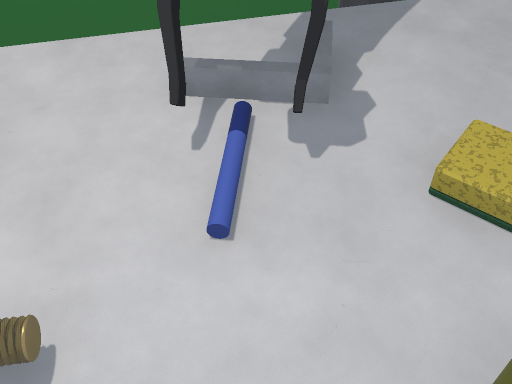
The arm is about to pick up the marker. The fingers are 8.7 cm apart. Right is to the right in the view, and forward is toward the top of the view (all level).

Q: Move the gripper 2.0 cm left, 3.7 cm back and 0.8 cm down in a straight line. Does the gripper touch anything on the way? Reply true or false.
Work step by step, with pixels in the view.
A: Path of the gripper's tip: (236, 108) to (209, 148)
Height above the table: 4.0 cm to 3.2 cm
Nothing is in the way.
Answer: false
